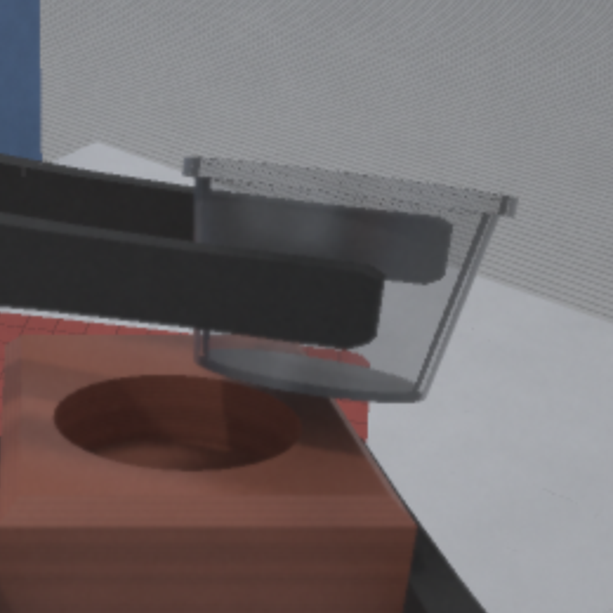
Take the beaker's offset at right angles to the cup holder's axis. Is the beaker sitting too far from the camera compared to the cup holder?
Yes
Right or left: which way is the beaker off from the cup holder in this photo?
It's off to the right.
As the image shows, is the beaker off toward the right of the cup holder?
Yes
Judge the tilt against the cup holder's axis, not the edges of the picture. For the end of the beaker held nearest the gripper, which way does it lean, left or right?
right
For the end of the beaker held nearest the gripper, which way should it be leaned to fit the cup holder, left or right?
left
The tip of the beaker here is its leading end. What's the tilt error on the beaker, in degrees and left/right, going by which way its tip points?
5° left
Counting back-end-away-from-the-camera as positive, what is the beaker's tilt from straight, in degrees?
12 degrees
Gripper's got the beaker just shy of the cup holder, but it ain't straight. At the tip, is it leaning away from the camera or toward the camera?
Toward
